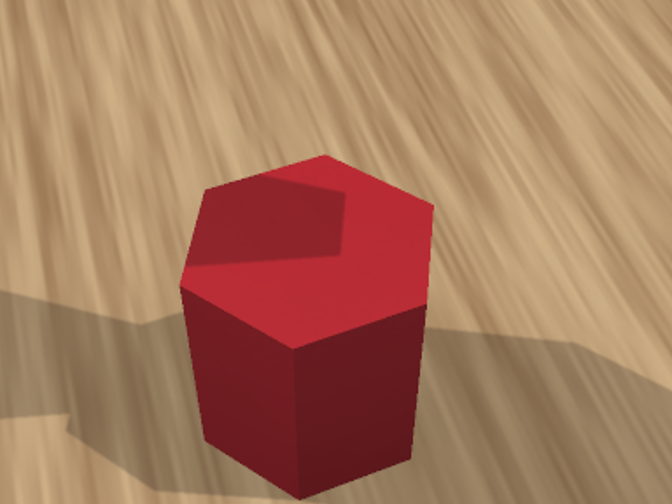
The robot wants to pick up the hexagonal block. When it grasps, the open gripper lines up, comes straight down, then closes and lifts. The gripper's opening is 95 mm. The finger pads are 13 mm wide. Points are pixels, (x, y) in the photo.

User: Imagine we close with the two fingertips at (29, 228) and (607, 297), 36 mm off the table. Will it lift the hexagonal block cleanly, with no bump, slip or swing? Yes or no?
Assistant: Yes
